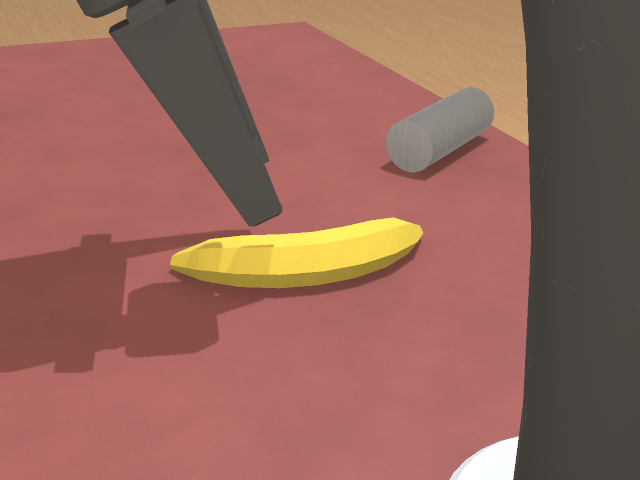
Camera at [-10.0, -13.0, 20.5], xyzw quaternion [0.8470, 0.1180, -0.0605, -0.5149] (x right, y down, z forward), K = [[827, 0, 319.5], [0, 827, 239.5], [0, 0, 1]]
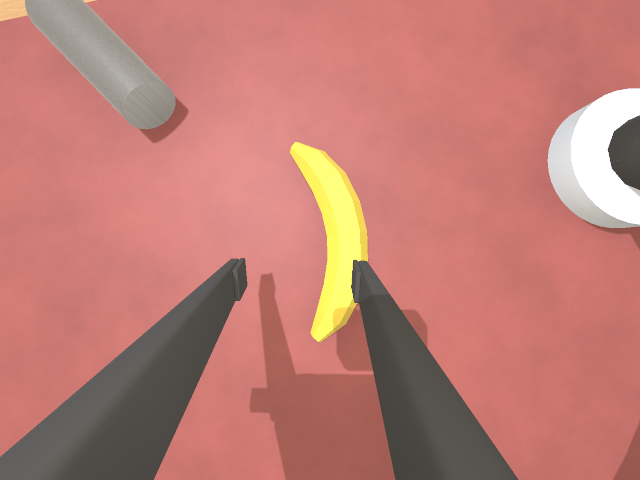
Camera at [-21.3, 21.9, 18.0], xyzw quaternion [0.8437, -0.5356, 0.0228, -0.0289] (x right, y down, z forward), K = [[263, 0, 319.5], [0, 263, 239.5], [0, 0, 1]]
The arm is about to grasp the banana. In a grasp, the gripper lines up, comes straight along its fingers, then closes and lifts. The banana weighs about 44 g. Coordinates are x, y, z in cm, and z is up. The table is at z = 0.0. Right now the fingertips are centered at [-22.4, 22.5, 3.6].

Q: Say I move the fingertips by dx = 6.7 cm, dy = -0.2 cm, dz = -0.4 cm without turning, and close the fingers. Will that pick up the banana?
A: No

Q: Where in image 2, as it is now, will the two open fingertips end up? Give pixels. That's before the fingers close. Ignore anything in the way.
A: [303, 166] and [402, 168]

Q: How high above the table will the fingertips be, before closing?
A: 3.3 cm
